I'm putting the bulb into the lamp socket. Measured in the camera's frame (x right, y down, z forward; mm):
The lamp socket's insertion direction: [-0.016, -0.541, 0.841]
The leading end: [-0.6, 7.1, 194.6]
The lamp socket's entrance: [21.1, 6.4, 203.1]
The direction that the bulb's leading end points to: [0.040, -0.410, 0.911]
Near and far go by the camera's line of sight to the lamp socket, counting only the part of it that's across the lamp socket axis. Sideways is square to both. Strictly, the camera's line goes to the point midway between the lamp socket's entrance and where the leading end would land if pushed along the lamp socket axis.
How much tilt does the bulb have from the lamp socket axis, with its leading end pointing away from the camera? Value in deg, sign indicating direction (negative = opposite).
9
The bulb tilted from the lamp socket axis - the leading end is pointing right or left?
Right
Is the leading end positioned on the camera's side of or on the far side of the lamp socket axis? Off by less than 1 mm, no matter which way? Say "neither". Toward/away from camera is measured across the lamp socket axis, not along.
Camera's side
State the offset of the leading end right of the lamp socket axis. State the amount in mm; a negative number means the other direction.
-21.3
